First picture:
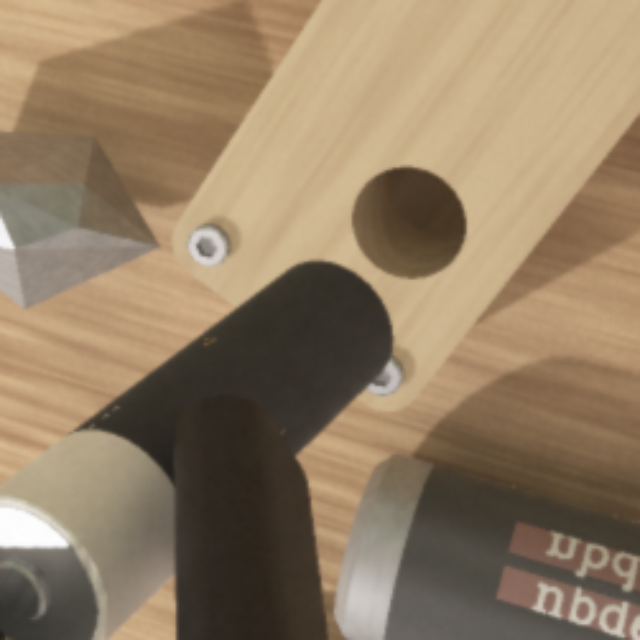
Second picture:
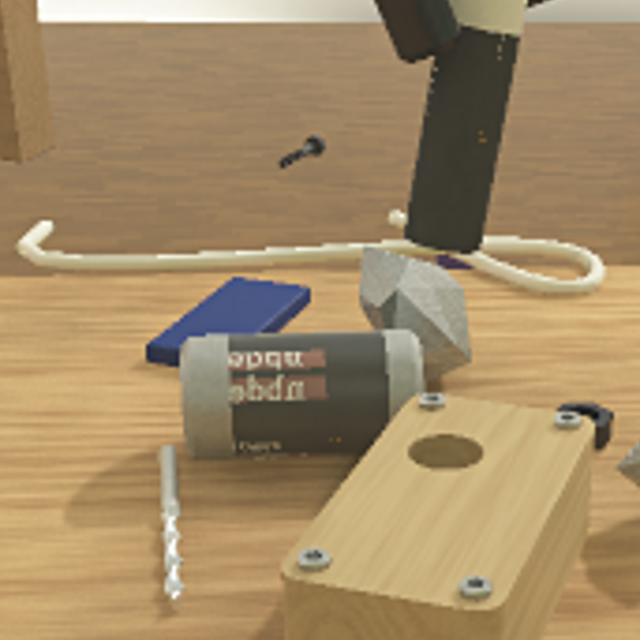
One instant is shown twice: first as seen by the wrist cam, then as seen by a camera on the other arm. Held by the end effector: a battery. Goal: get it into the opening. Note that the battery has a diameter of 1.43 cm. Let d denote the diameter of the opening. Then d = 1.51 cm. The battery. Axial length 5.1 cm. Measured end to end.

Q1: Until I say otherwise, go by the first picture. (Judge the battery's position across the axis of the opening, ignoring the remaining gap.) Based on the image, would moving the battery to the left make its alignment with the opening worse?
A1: No

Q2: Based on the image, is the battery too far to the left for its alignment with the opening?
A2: No

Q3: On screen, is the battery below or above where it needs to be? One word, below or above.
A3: above

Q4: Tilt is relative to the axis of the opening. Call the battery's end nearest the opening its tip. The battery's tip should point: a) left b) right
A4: a

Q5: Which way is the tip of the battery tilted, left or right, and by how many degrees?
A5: Right, 12 degrees

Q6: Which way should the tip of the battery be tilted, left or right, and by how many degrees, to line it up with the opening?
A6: Left, 12 degrees

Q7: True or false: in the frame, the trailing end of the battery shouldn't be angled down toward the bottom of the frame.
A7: True

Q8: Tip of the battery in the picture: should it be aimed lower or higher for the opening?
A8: lower
